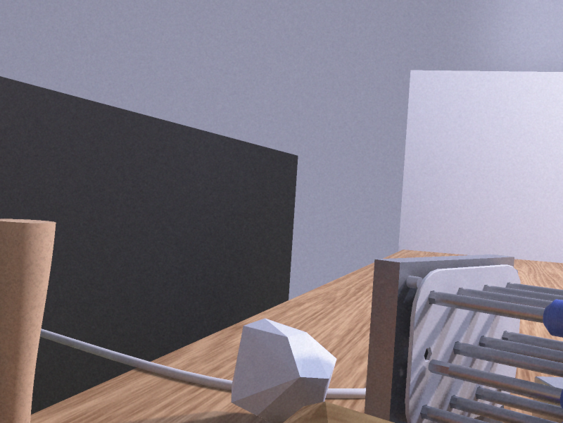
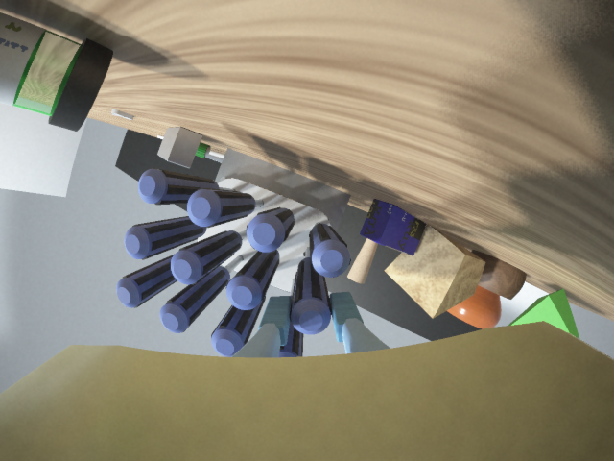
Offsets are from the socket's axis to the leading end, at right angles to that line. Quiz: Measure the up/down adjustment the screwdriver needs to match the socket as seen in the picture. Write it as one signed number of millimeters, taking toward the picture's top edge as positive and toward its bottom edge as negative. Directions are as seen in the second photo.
-4.0 mm

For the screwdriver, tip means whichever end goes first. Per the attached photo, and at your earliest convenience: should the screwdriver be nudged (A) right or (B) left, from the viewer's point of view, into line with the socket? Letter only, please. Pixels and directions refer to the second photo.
B
